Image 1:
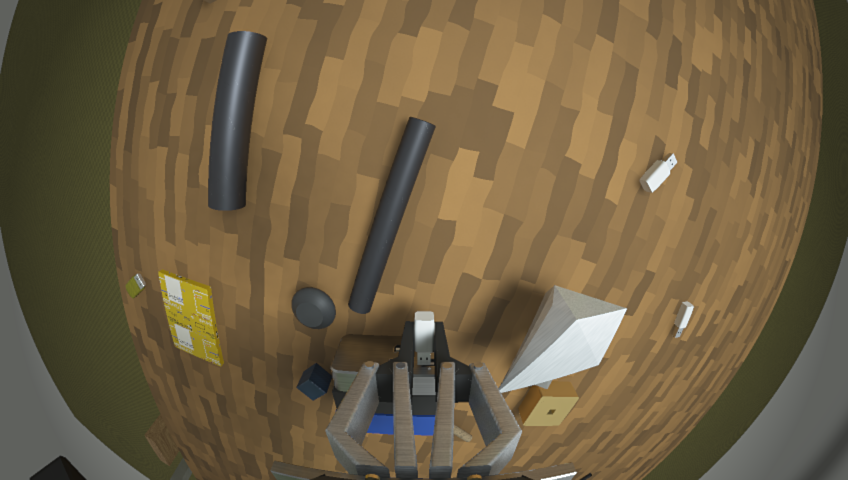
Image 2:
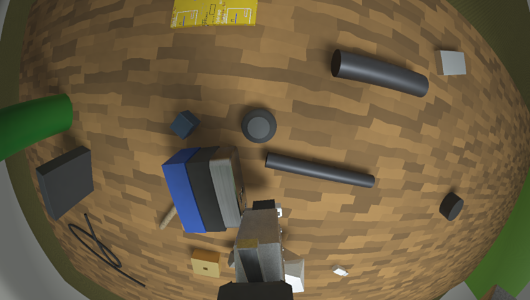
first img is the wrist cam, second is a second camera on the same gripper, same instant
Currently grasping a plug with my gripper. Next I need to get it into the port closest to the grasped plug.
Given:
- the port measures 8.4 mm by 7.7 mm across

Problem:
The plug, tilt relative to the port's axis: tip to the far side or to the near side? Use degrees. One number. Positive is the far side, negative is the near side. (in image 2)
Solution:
0
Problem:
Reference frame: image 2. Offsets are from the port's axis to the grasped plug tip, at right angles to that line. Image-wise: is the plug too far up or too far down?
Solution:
Too far up
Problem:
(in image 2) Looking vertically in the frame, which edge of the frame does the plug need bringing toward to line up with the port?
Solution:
The bottom edge
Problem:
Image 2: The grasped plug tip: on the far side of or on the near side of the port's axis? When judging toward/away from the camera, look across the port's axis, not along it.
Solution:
Near side
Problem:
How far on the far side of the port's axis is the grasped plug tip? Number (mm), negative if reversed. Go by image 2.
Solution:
-3.0
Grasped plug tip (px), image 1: [423, 361]
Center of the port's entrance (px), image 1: [429, 362]
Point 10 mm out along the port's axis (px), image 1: [429, 350]
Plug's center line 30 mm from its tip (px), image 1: [424, 323]
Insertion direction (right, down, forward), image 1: [0.00, 0.95, 0.31]
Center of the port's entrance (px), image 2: [244, 214]
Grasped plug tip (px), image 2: [245, 212]
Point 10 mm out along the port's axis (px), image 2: [254, 214]
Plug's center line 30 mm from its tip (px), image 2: [275, 210]
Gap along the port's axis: 1.6 mm
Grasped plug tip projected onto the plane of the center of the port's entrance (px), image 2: [243, 212]
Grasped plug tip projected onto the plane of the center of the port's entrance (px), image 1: [423, 363]
